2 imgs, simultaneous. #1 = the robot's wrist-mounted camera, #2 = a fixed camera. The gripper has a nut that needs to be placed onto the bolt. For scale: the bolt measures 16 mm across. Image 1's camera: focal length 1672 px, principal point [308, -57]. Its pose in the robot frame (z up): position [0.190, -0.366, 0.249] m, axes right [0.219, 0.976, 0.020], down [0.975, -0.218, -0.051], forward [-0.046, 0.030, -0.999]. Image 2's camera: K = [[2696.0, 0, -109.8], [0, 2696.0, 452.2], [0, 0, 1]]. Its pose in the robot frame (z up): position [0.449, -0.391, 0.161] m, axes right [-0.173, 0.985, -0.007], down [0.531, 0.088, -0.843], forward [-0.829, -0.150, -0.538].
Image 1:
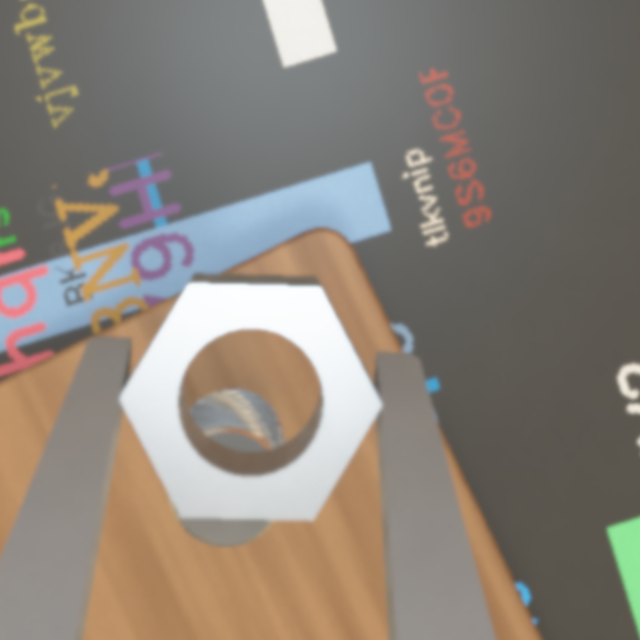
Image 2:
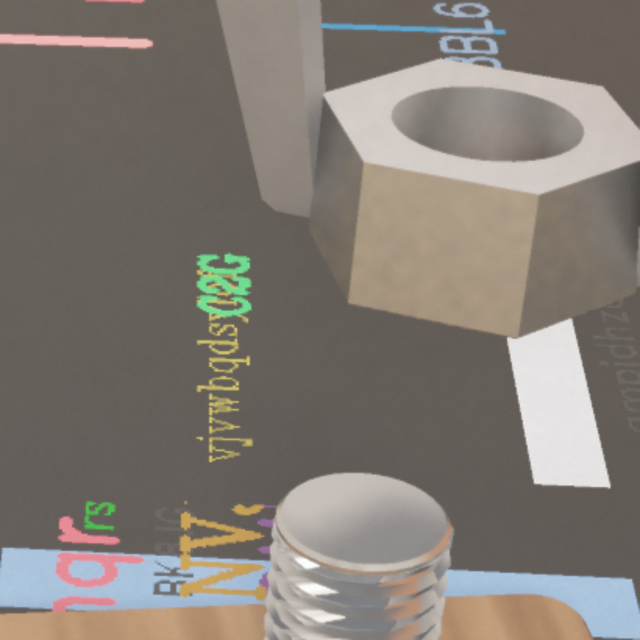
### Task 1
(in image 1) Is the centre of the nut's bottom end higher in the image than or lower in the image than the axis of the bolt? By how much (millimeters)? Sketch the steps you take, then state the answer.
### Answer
Leading end at [252, 381], bolt at [226, 488]
Gap along the axis ≈ 17.4 mm
Pushed straight on, it lands at [253, 353]
Its miss has a component of 134.1 px up in the image
Scale that way ≈ 7.76 px/mm
Offset = 134.1 / 7.76 = 17.3 mm
So: higher, 17.3 mm
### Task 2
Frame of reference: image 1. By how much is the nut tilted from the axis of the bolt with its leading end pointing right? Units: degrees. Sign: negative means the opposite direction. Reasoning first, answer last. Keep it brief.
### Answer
Leading end at [252, 381]
10 mm back along its center line: [251, 396]
If it were straight, that would be at [250, 400]
The difference has a component of 0.4 px right
At about 8.73 px/mm, that's 0.4 / 8.73 = 0.0 mm
Its rear end leans asin(0.0 / 10) = 0° that way
So: 0
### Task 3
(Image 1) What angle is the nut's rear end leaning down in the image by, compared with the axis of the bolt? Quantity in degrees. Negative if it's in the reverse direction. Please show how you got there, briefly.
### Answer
Leading end at [252, 381]
10 mm back along its center line: [251, 396]
If it were straight, that would be at [250, 400]
The difference has a component of 4.0 px up in the image
At about 8.84 px/mm, that's 4.0 / 8.84 = 0.5 mm
Its rear end leans asin(0.5 / 10) = 3° that way, so its leading end points down in the image
So: -3
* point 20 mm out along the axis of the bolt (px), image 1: [221, 534]
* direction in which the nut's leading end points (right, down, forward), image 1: [-0.02, 0.10, 1.00]
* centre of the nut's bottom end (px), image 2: [468, 263]
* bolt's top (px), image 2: [363, 517]
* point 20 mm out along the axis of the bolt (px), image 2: [384, 320]
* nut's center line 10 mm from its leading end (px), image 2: [482, 161]
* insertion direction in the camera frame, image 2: [0.01, 0.84, 0.54]
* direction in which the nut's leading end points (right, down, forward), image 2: [-0.01, 0.86, 0.50]
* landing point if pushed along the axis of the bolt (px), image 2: [447, 429]
